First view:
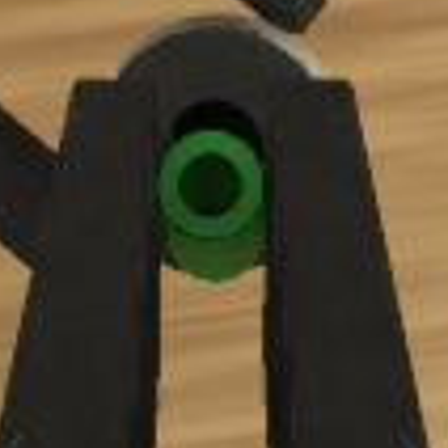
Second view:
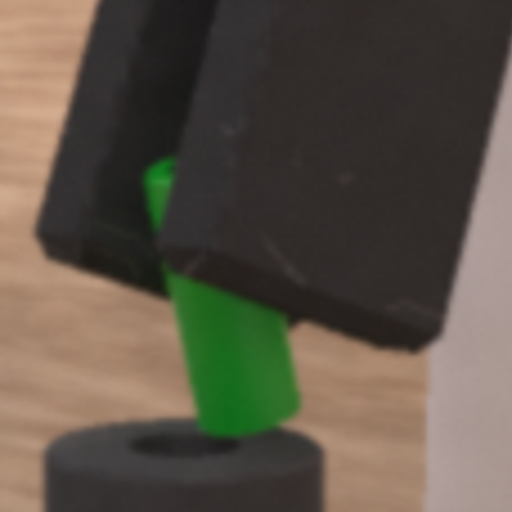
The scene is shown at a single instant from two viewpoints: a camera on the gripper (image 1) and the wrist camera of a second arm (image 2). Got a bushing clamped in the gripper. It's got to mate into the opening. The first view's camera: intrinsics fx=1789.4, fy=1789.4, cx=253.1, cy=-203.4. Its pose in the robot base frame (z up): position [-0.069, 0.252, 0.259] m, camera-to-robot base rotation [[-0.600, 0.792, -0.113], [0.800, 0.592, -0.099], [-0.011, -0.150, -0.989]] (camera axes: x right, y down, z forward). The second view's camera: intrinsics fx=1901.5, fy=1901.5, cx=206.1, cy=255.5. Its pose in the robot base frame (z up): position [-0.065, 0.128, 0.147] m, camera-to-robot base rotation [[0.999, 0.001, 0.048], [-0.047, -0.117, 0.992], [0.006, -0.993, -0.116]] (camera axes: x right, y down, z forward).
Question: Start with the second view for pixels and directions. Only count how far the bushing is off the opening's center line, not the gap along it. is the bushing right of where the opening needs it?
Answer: yes

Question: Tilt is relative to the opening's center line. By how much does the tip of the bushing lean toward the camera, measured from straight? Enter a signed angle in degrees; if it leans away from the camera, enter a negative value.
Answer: -9°

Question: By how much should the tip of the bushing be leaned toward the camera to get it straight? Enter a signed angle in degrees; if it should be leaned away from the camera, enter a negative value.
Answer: 9°

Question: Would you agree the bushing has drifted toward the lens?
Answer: No

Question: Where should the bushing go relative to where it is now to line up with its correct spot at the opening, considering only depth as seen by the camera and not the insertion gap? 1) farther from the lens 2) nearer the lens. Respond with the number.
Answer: 2

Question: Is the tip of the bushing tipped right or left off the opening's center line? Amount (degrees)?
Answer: 11° right

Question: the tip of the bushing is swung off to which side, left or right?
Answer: right

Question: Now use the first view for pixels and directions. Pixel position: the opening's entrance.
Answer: [213, 150]

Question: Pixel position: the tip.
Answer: [216, 233]

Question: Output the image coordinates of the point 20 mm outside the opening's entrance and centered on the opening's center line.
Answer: [205, 163]

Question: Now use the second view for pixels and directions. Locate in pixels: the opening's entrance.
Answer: [183, 445]

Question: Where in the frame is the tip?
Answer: [250, 413]

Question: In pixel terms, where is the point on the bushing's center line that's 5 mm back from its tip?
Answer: [236, 346]

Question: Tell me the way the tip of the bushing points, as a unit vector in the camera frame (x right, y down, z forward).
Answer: [0.20, 0.94, 0.27]

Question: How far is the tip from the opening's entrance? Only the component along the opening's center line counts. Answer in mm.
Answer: 1 mm

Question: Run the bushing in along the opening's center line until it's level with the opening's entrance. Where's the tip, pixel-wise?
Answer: [250, 432]

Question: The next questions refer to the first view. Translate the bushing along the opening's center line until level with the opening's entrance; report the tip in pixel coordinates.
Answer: [216, 231]

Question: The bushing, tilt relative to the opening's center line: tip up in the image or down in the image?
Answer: Down

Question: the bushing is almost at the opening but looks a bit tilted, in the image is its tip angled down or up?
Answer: its tip is angled down.

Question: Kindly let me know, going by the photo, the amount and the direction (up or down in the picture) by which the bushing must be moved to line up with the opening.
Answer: Up, 6 mm

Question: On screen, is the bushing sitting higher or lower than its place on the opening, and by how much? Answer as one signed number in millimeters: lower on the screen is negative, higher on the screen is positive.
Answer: -6 mm
